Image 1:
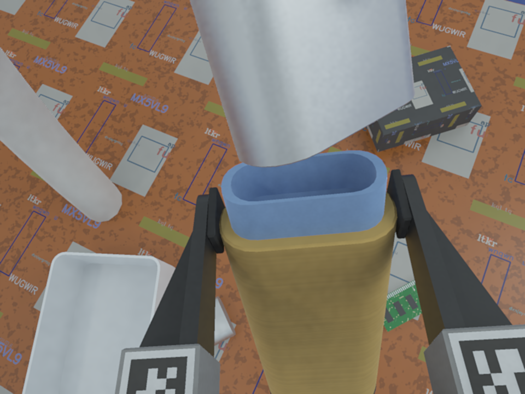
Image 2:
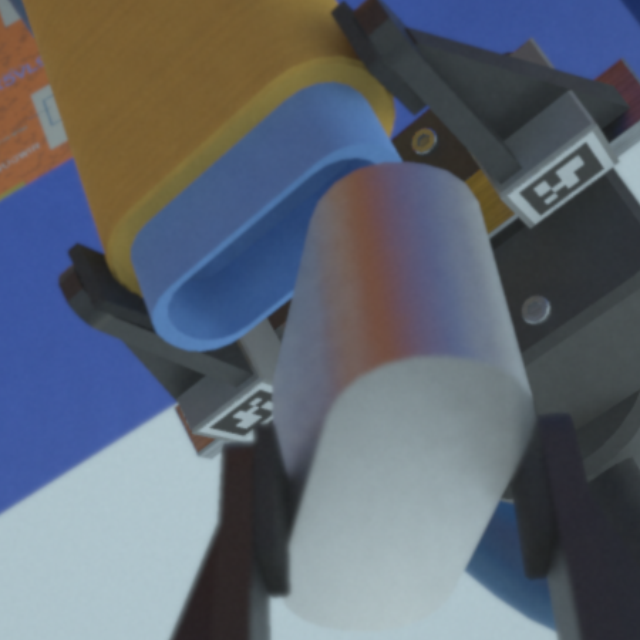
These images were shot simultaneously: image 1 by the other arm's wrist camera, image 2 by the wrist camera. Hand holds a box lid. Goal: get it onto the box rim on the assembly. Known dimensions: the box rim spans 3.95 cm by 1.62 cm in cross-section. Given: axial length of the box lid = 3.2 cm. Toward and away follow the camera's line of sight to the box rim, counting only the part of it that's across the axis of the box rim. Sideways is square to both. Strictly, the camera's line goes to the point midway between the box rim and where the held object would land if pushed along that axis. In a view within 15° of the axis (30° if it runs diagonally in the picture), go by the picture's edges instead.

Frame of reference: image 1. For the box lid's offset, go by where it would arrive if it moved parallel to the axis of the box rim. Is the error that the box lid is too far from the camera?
No
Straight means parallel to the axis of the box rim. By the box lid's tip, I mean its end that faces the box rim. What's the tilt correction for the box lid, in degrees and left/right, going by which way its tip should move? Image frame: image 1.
8° left
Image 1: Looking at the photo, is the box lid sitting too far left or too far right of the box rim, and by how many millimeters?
Too far right, 6.8 mm
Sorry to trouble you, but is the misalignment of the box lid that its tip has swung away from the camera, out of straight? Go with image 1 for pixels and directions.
No
